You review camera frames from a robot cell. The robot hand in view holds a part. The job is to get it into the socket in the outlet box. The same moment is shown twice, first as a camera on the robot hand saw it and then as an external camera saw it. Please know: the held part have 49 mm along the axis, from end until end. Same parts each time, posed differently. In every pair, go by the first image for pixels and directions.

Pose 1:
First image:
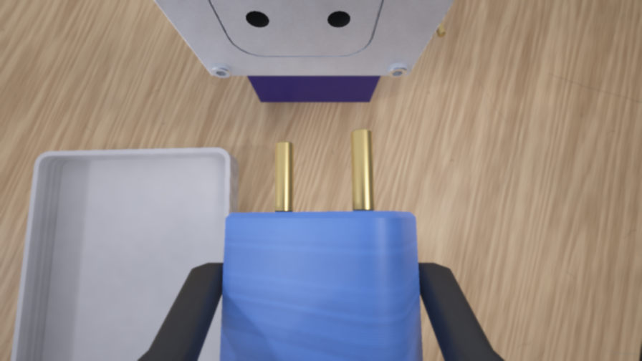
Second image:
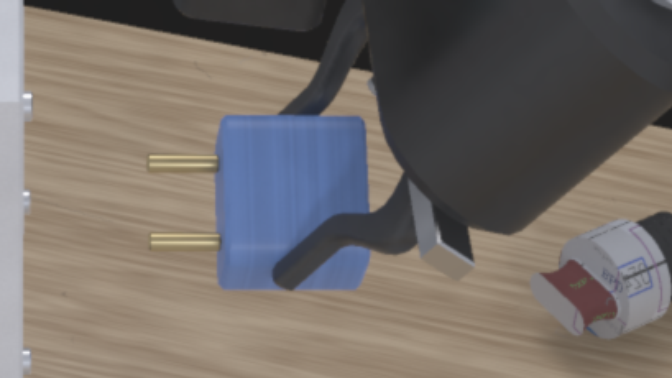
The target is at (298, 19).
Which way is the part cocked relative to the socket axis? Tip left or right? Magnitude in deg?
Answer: 0°
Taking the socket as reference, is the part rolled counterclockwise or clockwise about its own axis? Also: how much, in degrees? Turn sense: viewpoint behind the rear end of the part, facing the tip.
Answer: 28° counterclockwise
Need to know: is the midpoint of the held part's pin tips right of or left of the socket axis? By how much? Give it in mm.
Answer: 5.2 mm right

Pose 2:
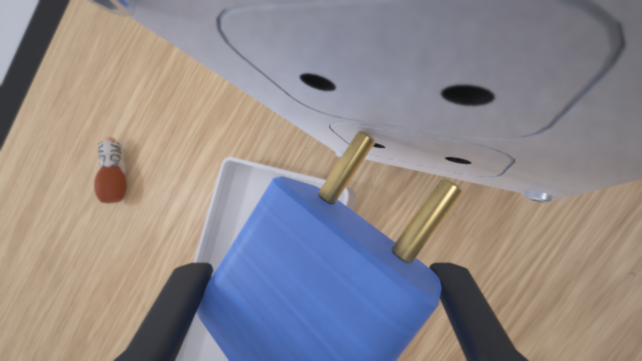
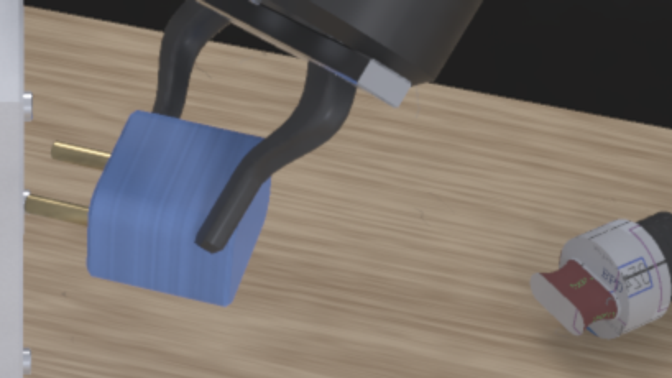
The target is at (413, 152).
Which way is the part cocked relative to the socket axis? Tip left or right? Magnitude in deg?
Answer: 18° right
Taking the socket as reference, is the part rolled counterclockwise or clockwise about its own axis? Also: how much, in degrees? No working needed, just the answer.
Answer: 1° counterclockwise
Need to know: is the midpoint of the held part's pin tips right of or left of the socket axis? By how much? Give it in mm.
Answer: 1.0 mm left

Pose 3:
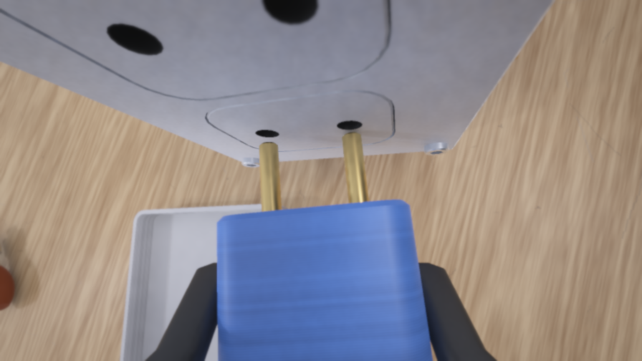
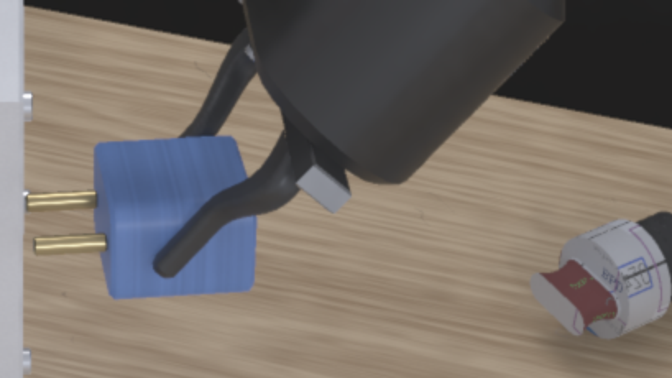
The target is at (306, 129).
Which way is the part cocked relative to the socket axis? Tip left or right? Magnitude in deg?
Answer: 5° left
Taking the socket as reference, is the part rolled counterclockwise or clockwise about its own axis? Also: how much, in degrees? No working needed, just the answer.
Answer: 10° clockwise
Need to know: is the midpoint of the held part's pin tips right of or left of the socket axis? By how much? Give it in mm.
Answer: 0.6 mm right

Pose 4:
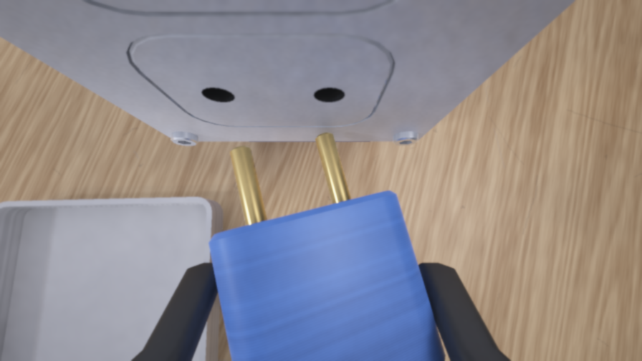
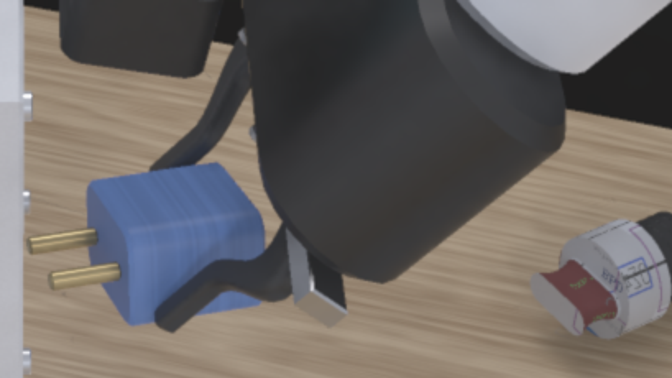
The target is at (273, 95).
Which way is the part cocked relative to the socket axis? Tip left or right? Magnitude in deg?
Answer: 15° left
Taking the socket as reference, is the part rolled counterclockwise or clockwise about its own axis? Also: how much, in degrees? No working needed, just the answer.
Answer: 16° clockwise
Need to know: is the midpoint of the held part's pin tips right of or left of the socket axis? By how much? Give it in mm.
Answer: 2.2 mm right

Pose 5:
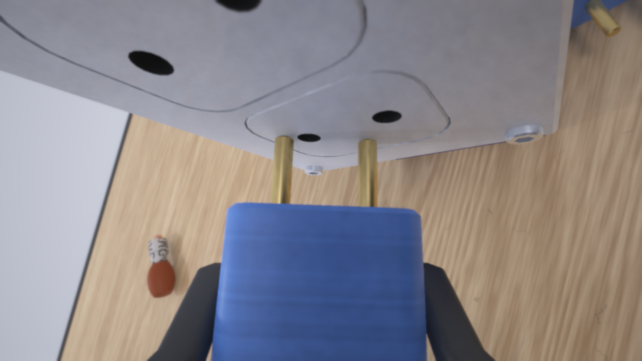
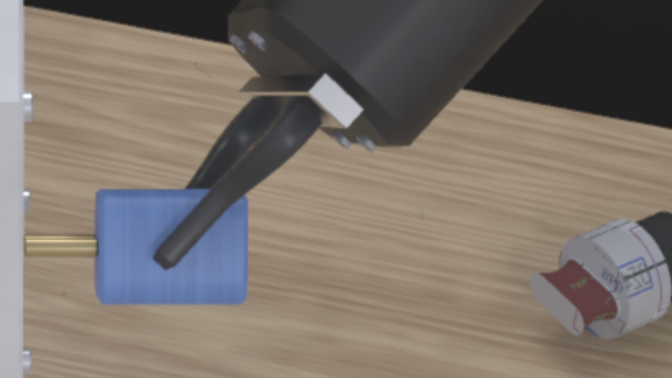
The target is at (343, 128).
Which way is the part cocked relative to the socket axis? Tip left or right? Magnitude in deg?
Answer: 0°
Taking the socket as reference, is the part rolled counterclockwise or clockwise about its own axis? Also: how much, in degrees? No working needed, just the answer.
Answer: 39° clockwise
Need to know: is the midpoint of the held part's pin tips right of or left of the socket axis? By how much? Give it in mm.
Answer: 3.8 mm left
